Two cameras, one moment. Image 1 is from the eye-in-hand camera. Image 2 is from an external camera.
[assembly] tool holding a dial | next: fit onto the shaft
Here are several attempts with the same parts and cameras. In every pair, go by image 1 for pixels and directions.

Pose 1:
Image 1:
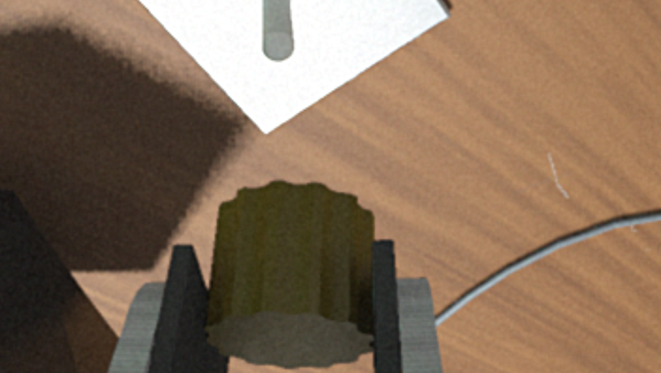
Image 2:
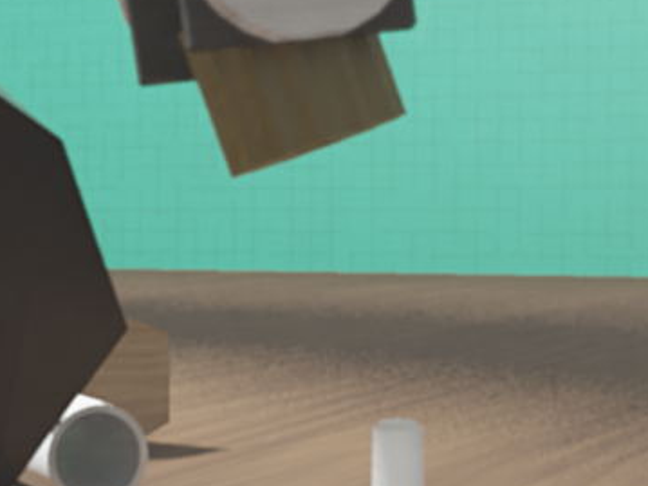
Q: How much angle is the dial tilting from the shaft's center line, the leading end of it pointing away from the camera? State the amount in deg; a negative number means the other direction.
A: -19
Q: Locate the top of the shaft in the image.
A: (278, 49)
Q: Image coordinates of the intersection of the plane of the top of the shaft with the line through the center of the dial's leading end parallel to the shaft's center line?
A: (287, 100)
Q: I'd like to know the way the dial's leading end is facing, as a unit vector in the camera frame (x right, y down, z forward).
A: [0.03, -0.84, 0.54]
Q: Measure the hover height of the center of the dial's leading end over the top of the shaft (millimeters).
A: 28.3 mm

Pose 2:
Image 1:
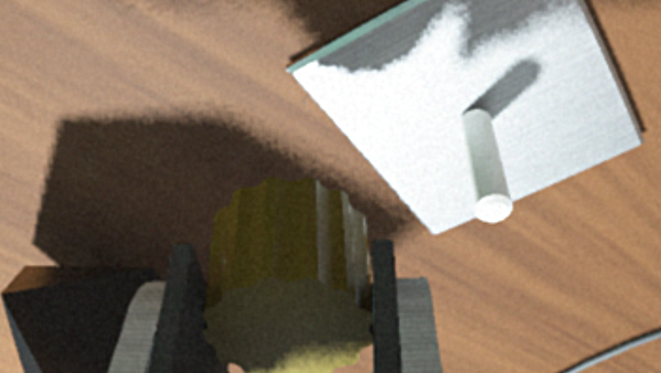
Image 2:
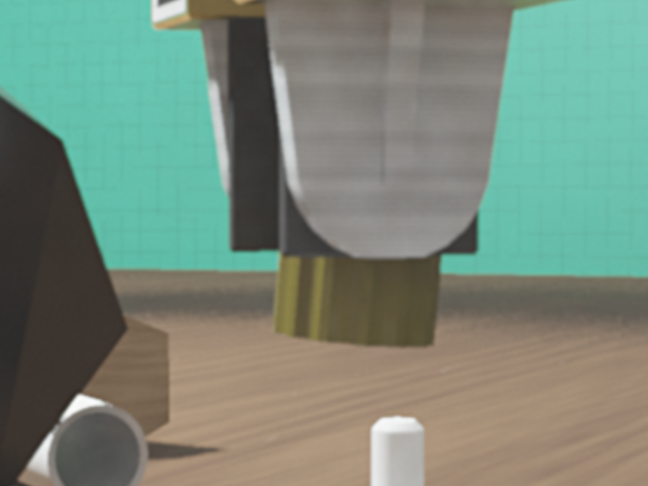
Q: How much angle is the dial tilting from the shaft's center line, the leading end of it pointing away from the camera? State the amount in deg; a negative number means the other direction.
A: +4
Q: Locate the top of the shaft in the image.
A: (494, 212)
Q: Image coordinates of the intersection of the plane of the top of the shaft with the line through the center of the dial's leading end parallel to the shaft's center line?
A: (292, 195)
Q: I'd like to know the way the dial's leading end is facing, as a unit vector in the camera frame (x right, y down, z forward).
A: [-0.03, -0.65, 0.76]
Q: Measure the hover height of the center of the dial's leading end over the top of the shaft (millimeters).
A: 6.7 mm

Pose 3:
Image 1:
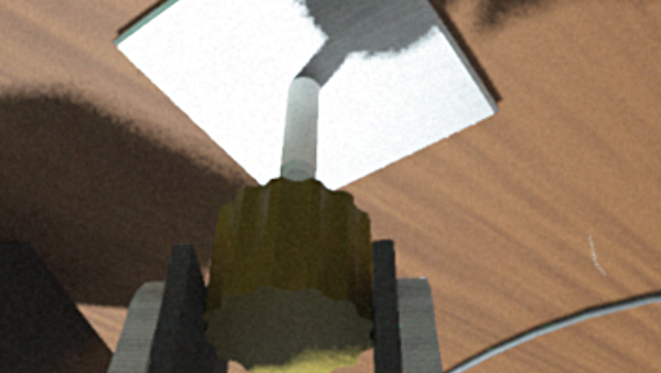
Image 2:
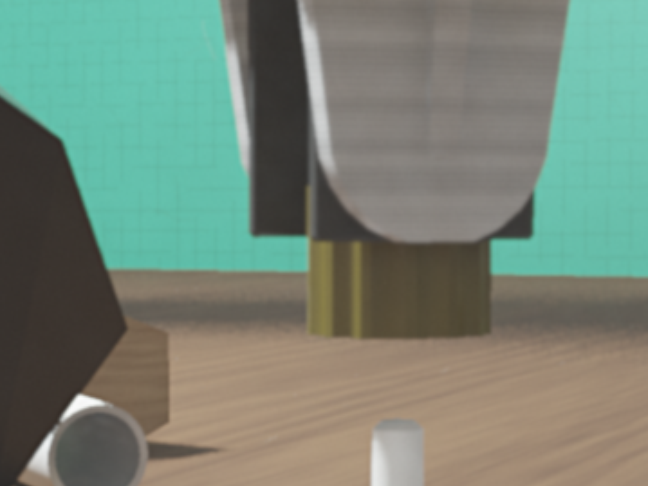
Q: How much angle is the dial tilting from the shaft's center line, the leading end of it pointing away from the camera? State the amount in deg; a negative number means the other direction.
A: 0
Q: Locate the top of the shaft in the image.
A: (297, 178)
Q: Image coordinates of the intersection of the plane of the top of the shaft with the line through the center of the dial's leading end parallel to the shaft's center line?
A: (297, 178)
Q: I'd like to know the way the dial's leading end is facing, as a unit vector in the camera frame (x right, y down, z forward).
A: [0.02, -0.71, 0.70]
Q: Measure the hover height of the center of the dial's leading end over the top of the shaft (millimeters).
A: 9.1 mm

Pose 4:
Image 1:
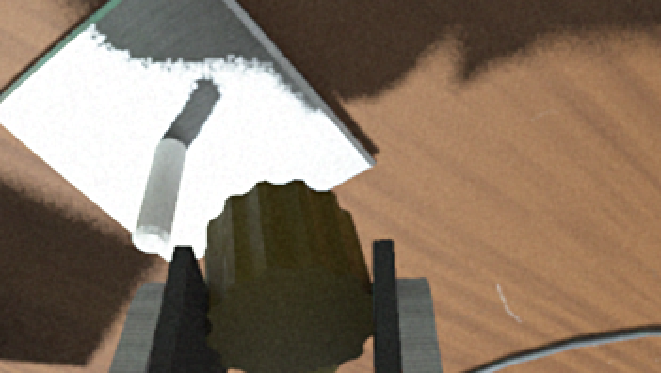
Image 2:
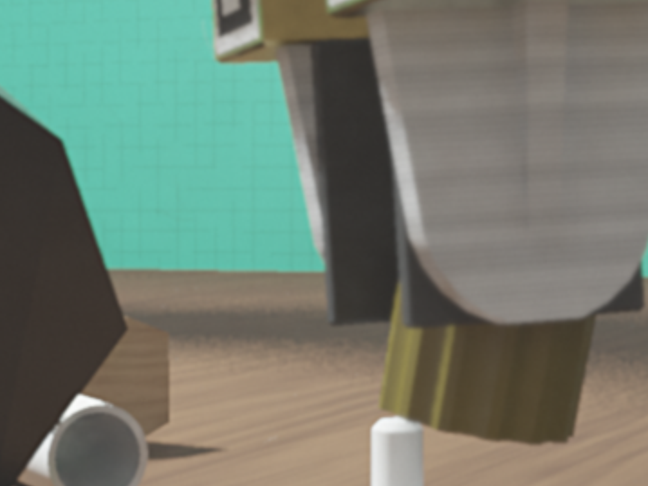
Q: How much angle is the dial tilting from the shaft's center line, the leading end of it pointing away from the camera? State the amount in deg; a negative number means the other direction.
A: +9
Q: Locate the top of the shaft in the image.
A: (150, 243)
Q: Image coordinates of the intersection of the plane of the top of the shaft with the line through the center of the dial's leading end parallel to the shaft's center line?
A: (280, 229)
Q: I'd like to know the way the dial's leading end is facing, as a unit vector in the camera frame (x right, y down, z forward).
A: [-0.15, -0.56, 0.81]
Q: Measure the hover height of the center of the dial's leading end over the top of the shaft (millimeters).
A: 1.9 mm

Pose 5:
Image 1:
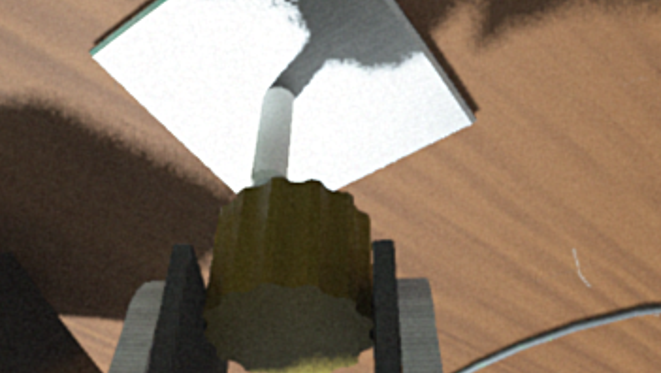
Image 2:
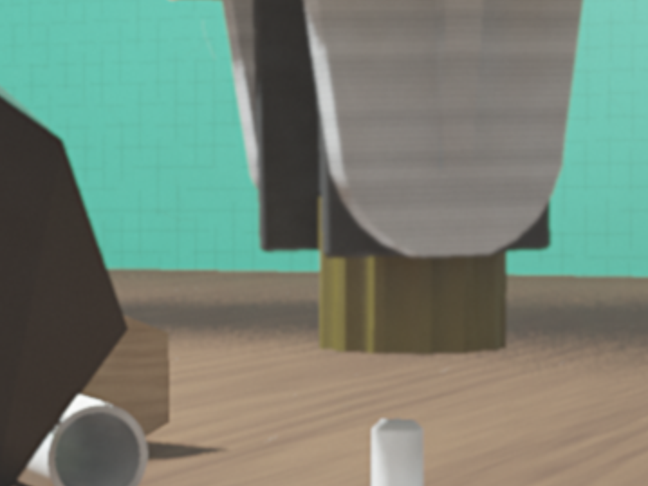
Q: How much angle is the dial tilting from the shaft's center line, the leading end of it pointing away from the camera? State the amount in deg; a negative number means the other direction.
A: 0
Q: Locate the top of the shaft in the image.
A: (267, 187)
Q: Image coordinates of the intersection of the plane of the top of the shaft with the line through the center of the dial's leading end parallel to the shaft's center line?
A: (297, 187)
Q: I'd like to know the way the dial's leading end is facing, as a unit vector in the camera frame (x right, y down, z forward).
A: [0.02, -0.69, 0.72]
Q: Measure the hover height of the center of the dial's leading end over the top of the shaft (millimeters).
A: 7.9 mm
